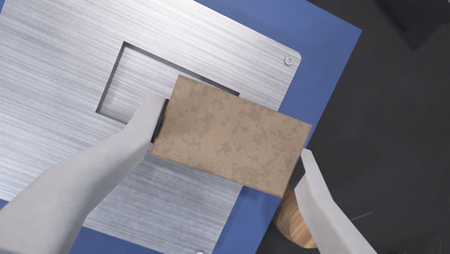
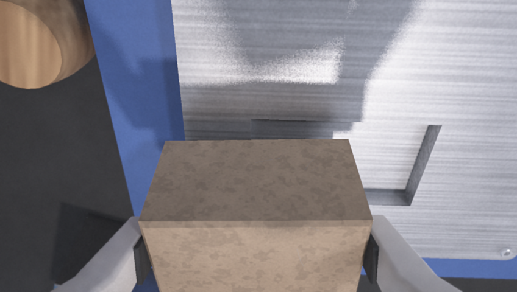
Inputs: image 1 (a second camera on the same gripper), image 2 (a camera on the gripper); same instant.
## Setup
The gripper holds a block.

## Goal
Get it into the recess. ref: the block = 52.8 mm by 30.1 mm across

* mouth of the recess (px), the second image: (337, 166)

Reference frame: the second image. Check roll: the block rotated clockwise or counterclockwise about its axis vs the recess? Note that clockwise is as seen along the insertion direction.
counterclockwise

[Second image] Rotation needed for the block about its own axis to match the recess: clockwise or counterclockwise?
clockwise
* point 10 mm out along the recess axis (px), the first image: (168, 104)
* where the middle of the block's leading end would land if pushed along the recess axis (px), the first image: (220, 123)

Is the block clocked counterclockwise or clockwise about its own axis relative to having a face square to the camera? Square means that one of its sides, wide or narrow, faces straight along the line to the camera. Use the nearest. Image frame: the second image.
counterclockwise

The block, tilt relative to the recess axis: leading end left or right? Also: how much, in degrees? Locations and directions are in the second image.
0°
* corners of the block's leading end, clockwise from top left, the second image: (170, 141), (344, 139), (334, 207), (183, 208)
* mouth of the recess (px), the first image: (169, 102)
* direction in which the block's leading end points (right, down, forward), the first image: [-0.13, -0.17, 0.98]
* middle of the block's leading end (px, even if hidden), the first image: (222, 125)
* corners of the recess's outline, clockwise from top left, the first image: (123, 40), (240, 93), (210, 158), (95, 112)
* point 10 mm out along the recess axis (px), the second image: (342, 187)

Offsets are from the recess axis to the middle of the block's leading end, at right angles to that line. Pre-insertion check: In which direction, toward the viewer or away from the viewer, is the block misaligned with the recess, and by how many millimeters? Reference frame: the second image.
Toward the viewer, 4.5 mm
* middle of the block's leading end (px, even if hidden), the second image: (257, 176)
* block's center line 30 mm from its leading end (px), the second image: (256, 255)
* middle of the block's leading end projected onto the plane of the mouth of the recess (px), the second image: (257, 164)
